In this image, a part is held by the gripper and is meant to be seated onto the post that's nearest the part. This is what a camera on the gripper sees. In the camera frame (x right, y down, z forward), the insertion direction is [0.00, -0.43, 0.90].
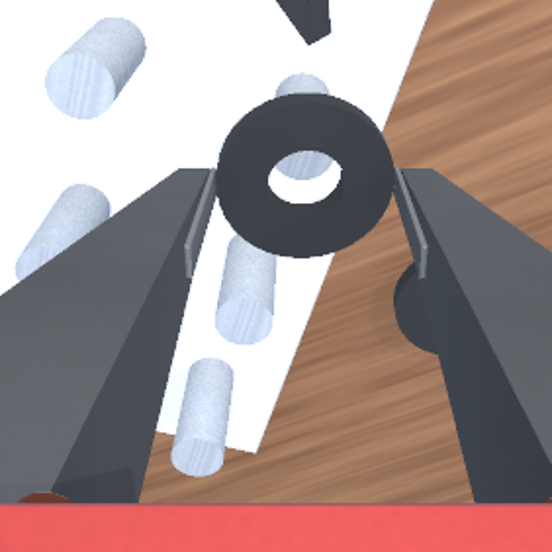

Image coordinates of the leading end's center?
(304, 172)
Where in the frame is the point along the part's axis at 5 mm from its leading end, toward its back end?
(306, 183)
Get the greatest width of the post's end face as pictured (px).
66 px
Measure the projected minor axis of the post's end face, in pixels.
60 px
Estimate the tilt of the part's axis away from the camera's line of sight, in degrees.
29.6°
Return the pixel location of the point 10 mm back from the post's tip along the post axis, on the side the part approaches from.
(302, 170)
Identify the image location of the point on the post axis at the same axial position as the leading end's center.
(302, 165)
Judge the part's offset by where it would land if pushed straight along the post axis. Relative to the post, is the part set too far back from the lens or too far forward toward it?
Too far back from the lens, 2 mm.
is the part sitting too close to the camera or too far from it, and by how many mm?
too far from the camera, 2 mm
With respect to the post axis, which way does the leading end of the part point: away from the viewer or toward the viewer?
toward
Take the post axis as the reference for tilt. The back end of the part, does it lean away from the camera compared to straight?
Yes
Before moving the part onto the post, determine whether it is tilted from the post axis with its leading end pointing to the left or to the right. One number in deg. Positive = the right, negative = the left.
-5.1
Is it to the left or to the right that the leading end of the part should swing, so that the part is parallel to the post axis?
right
